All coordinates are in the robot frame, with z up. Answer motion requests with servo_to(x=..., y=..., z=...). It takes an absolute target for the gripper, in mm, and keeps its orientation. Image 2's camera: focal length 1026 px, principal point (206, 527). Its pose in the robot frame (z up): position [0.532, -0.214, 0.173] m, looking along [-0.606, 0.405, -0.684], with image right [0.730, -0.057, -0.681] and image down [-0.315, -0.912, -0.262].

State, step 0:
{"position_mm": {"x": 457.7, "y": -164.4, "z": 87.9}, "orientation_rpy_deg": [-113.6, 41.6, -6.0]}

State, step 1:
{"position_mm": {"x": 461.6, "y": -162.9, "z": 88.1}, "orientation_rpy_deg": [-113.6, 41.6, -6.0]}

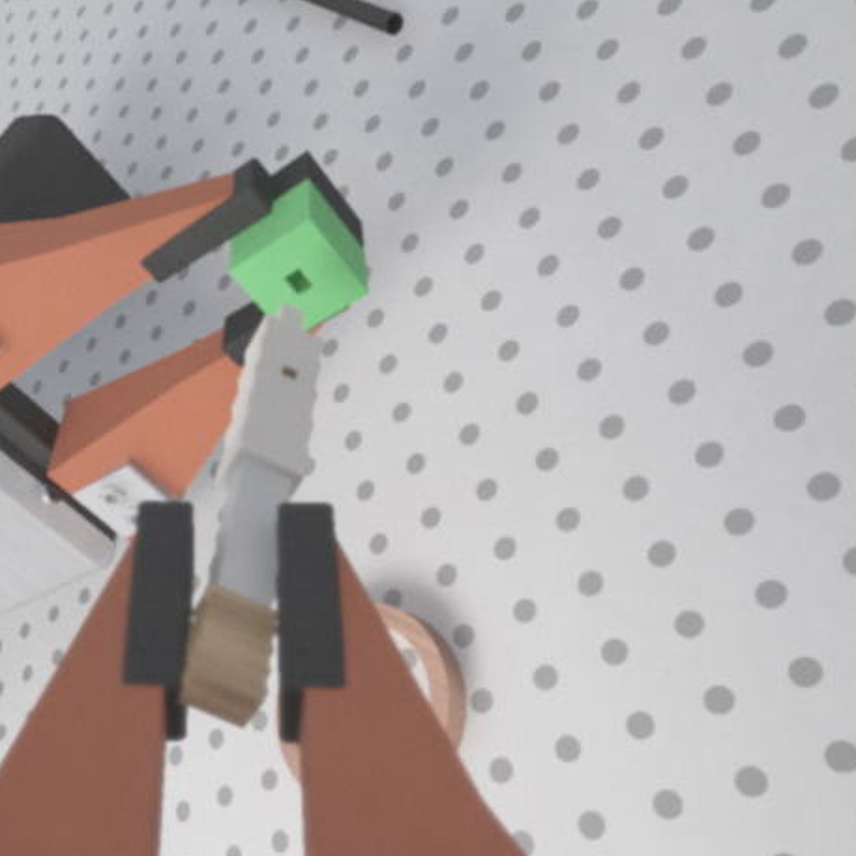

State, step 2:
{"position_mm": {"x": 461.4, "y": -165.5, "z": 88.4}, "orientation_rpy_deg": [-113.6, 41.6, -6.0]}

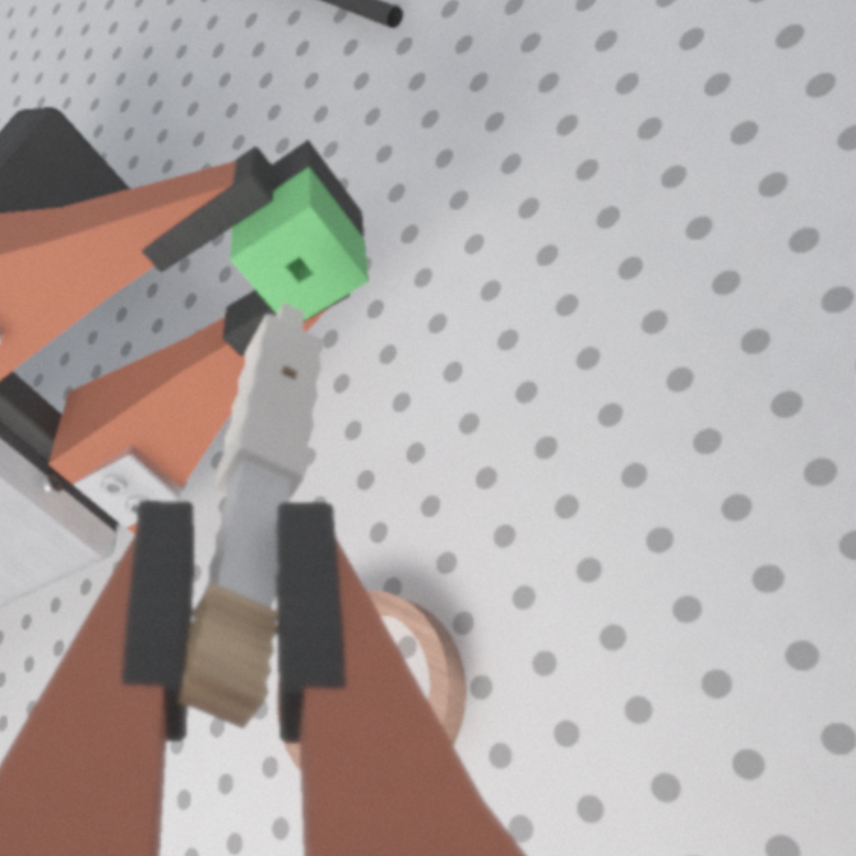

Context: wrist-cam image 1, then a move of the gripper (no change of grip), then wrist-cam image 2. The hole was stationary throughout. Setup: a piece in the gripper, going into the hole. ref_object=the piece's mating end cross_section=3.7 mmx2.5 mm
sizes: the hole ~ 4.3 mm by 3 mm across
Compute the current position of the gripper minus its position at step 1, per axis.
{"x": -0.2, "y": -2.6, "z": 0.3}
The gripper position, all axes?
{"x": 461.4, "y": -165.5, "z": 88.4}
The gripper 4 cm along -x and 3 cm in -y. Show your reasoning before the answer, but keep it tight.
Now at {"x": 461.4, "y": -165.5, "z": 88.4}
Move by {"x": -40.0, "y": -30.0, "z": 0.0}
x: 461.4 - 40.0 = 421.4
y: -165.5 - 30.0 = -195.5
z: 88.4 + 0.0 = 88.4
=> servo_to(x=421.4, y=-195.5, z=88.4)
